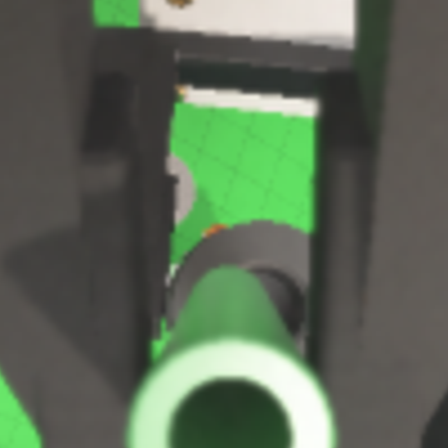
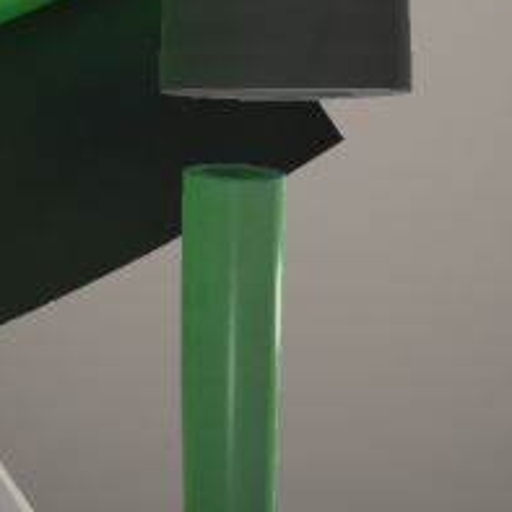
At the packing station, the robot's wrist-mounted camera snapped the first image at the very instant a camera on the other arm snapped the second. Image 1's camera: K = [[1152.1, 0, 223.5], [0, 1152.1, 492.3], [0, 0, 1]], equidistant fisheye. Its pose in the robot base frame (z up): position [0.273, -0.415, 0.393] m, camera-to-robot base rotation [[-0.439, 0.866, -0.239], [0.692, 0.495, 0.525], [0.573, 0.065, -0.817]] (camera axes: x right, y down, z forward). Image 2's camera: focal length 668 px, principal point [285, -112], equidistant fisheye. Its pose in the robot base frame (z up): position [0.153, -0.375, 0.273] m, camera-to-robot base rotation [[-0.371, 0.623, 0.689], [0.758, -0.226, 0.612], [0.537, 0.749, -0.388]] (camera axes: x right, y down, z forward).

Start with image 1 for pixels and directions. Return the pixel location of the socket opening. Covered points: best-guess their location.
[262, 309]

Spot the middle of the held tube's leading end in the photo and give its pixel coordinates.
[228, 304]

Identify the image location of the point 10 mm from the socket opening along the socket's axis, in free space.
[268, 307]

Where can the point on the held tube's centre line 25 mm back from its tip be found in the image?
[229, 319]

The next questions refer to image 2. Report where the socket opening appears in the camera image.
[285, 95]

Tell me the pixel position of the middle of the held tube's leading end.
[234, 172]

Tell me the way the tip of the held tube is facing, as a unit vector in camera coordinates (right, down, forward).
[0.03, -0.97, 0.26]

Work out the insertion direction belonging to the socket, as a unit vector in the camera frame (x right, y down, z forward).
[0.00, -0.94, 0.35]

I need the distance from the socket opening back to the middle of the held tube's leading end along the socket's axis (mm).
7.9

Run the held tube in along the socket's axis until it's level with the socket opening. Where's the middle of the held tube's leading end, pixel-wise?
[235, 94]

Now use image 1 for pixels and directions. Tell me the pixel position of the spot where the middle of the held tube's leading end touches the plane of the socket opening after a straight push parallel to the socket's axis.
[226, 306]

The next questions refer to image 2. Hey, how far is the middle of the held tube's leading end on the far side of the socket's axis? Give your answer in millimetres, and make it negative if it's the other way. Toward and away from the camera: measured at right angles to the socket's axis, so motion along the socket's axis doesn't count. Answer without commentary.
0.2

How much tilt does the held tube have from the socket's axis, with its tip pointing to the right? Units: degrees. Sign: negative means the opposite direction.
1

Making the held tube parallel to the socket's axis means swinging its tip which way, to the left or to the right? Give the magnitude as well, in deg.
1° left

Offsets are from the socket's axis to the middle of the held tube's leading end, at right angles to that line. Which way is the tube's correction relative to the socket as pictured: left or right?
Right

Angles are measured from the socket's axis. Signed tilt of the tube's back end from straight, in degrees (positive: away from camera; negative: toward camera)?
+5°

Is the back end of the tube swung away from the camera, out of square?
Yes
